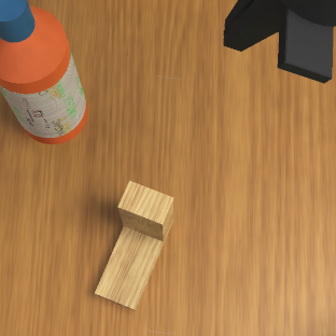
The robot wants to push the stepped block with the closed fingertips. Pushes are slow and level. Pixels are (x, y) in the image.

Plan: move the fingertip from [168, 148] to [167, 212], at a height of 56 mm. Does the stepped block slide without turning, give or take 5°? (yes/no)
no
